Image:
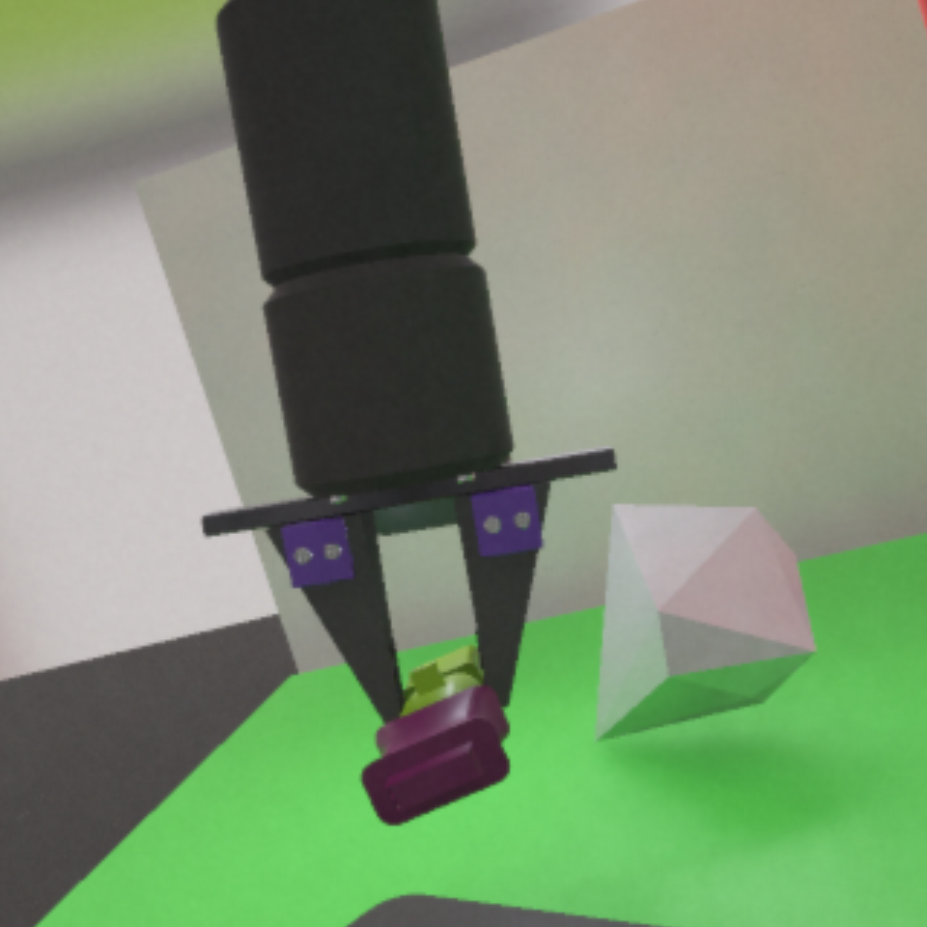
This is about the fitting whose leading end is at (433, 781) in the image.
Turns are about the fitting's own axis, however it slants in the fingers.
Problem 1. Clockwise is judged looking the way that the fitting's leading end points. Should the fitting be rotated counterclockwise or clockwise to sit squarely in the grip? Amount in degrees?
Counterclockwise, 15 degrees
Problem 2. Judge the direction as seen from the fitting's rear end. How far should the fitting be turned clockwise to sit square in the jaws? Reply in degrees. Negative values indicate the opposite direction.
-15
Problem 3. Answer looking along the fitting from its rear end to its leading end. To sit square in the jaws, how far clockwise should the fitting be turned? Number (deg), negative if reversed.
-15
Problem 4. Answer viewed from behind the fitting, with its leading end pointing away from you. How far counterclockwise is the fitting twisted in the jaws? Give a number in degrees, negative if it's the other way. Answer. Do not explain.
-15
